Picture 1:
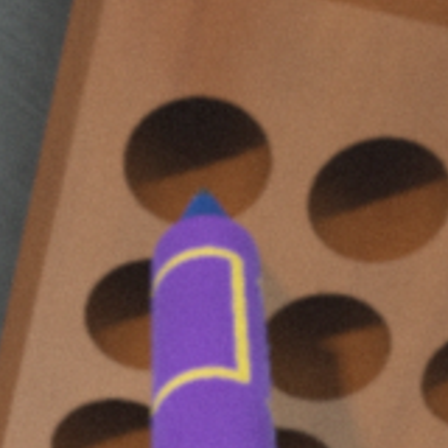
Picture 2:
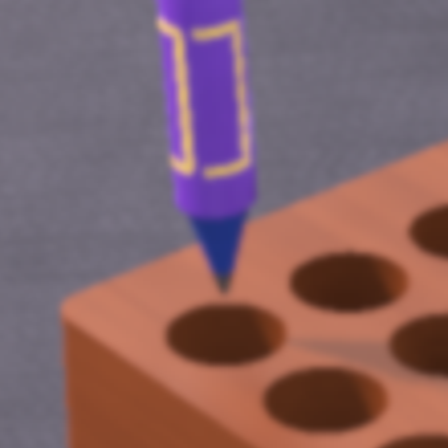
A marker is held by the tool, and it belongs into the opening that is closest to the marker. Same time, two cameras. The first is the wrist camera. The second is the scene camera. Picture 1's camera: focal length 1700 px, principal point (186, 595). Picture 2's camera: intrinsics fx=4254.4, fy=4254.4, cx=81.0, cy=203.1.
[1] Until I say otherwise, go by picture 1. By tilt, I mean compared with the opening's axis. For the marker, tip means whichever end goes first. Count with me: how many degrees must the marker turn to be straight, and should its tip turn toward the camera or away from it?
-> 3 degrees, toward the camera.

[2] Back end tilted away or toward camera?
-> toward

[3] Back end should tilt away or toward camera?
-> away
